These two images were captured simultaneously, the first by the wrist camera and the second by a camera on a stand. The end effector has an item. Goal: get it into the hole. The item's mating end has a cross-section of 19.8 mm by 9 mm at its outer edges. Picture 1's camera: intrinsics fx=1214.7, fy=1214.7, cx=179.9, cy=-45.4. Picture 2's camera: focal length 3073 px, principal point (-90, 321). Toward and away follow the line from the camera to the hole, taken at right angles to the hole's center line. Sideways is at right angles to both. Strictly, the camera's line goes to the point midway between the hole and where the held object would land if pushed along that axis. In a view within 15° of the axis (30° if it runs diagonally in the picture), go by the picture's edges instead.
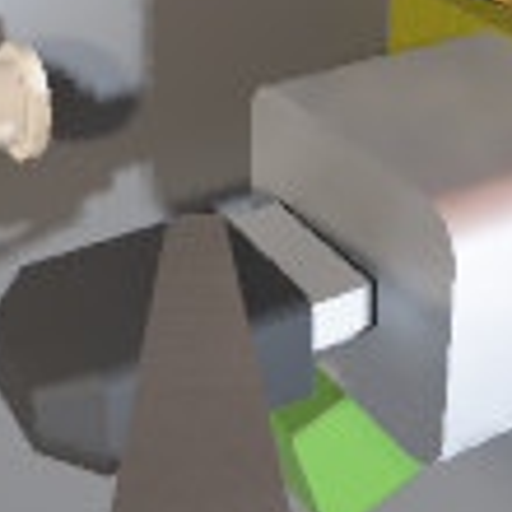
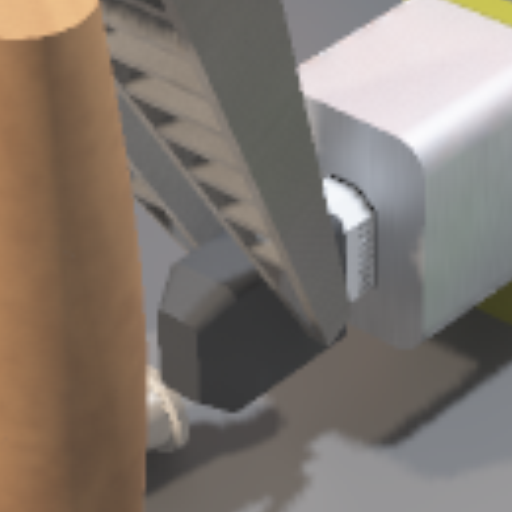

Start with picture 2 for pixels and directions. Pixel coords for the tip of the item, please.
(352, 238)
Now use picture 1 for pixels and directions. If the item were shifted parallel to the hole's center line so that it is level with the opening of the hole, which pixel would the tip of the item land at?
(324, 271)
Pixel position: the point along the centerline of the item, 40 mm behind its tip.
(11, 384)
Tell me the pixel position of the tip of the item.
(323, 272)
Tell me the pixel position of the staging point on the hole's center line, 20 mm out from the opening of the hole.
(179, 323)
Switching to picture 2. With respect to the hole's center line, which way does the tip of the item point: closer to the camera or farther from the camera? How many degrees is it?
0 deg
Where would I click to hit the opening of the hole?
(353, 238)
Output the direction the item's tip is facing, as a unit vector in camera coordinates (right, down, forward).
[0.73, -0.45, 0.51]
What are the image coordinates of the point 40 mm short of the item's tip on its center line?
(178, 356)
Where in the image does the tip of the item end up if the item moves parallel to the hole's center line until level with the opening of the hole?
(353, 238)
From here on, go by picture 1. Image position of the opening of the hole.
(324, 271)
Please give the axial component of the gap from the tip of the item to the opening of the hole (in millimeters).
0.2 mm
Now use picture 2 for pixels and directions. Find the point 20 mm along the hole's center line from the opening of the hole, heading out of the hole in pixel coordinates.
(267, 294)
